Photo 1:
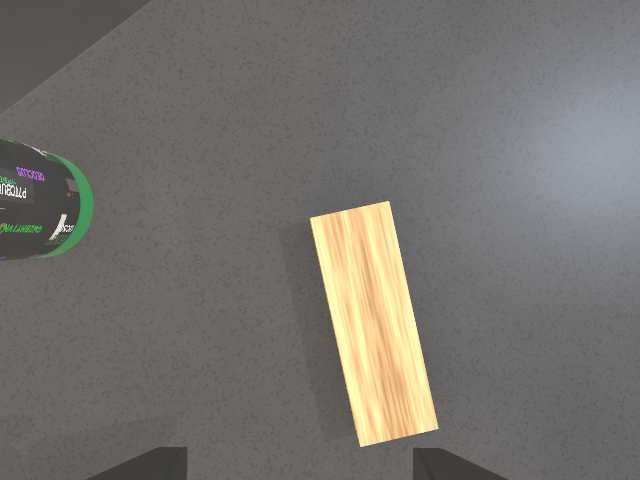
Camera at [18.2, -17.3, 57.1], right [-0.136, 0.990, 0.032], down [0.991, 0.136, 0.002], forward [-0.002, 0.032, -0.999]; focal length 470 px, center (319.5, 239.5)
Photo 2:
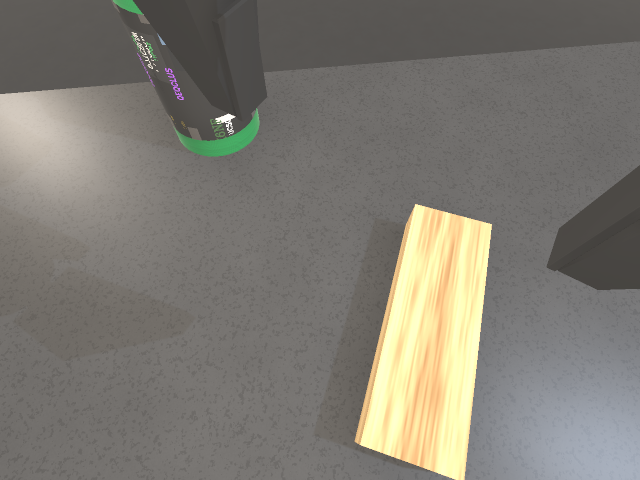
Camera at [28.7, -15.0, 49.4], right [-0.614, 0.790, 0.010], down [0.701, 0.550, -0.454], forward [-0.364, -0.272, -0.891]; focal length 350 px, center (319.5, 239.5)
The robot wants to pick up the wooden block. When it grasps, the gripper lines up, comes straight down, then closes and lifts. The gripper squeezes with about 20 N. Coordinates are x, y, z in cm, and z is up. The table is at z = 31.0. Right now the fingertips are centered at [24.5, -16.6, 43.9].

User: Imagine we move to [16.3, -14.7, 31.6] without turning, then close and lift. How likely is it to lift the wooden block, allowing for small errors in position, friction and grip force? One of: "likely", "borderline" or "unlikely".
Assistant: borderline
